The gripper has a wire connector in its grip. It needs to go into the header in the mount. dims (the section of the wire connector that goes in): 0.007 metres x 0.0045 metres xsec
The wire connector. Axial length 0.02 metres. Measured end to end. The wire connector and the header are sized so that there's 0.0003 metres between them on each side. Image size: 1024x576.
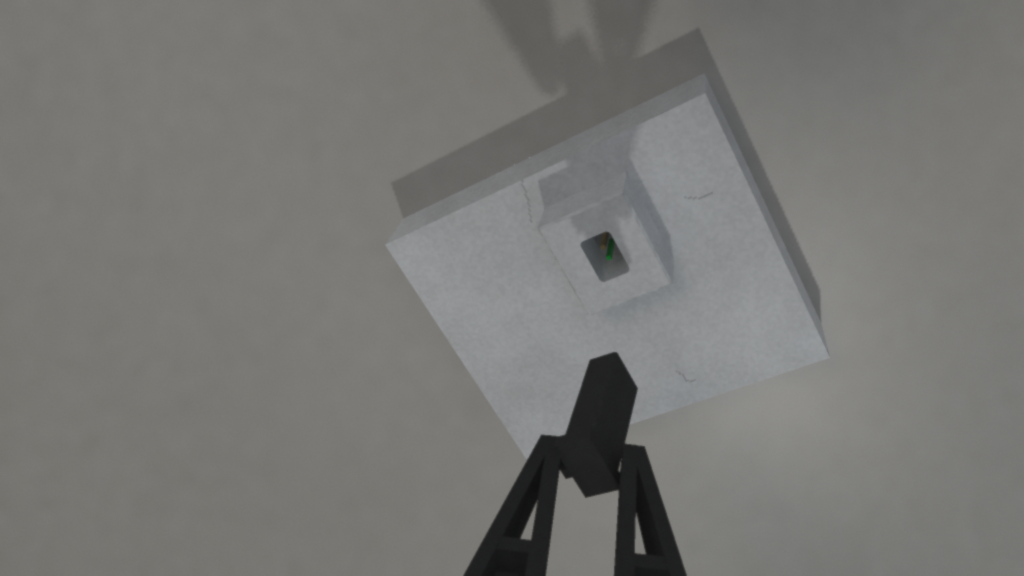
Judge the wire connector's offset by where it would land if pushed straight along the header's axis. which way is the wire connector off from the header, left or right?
right
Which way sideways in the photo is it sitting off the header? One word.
right
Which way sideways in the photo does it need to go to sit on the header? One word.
left
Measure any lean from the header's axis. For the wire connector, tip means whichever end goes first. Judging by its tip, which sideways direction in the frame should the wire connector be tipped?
Left
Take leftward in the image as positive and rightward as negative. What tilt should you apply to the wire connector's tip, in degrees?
4.7°
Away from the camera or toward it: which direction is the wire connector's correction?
Toward the camera.
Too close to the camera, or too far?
Too far.
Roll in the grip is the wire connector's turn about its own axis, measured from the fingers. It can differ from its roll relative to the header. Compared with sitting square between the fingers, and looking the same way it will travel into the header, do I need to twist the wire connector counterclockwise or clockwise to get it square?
clockwise
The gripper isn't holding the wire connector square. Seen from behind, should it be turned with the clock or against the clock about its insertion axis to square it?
It should be turned with the clock.
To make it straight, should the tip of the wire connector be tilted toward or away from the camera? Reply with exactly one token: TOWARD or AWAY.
AWAY
